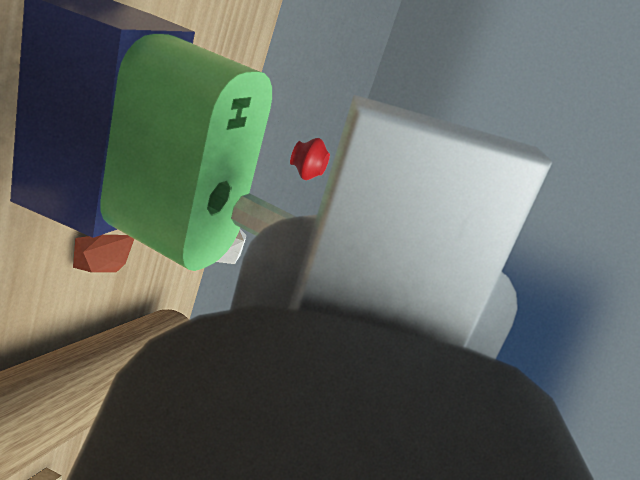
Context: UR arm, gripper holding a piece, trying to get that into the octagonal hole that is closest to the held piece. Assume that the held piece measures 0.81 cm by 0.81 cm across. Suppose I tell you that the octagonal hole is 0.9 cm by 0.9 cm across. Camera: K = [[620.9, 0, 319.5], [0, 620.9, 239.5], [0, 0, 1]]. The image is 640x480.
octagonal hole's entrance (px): (219, 198)
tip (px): (241, 208)
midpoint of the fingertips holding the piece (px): (320, 240)
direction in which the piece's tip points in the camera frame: [-0.84, -0.43, 0.33]
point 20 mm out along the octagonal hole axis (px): (283, 230)
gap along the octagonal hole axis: 7 mm
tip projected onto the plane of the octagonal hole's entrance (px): (219, 197)
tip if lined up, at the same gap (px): (241, 209)

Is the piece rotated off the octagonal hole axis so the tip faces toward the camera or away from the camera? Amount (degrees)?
0°

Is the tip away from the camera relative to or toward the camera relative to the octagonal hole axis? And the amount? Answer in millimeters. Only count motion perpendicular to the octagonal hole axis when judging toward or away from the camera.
0 mm
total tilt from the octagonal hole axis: 0°
